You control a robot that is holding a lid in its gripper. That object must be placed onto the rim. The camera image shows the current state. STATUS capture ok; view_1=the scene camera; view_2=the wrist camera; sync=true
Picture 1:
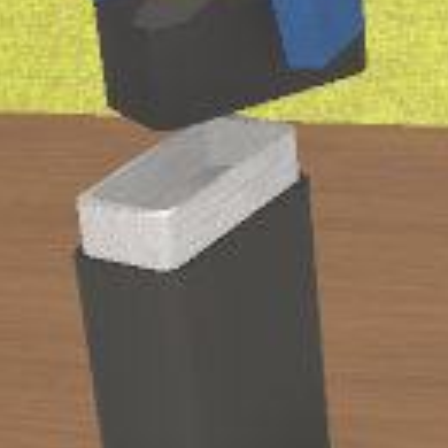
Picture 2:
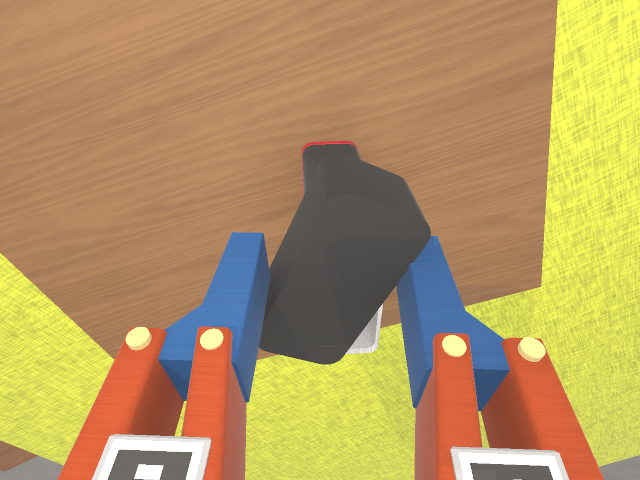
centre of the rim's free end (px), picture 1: (188, 162)
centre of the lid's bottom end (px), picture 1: (238, 86)
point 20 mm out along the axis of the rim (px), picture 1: (178, 70)
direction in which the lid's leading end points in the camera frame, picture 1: [0.07, 0.81, 0.58]
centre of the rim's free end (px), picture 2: (350, 308)
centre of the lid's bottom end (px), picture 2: (328, 242)
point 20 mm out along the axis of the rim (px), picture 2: (358, 354)
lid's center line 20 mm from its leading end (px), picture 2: (334, 287)
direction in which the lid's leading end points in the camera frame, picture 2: [-0.06, -0.58, 0.81]
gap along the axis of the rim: 3.3 mm
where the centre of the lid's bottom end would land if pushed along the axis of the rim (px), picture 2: (327, 236)
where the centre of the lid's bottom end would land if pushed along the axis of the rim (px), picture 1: (239, 100)

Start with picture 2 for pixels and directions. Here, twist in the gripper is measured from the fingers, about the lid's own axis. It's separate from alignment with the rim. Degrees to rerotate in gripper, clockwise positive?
-25°

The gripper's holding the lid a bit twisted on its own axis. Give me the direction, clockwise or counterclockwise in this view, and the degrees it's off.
Clockwise, 25°

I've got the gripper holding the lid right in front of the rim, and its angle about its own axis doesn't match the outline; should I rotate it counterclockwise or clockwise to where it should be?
Rotate it 25° counterclockwise.

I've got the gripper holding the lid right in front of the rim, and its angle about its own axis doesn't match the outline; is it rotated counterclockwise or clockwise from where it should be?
It's rotated 25° clockwise from where it should be.

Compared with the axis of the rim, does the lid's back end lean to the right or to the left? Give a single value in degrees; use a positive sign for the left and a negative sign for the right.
1

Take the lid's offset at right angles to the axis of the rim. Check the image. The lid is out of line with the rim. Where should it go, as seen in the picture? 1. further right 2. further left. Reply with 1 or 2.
1

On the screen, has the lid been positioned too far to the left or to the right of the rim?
It has been positioned too far to the left.

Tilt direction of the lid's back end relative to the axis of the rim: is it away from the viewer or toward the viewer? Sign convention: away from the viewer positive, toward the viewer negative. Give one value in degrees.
-1

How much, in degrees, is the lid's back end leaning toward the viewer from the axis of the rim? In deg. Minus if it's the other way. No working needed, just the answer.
1

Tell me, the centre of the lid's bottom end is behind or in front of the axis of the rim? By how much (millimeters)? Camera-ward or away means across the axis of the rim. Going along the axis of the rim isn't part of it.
in front, 34.4 mm

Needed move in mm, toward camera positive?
-34.4 mm
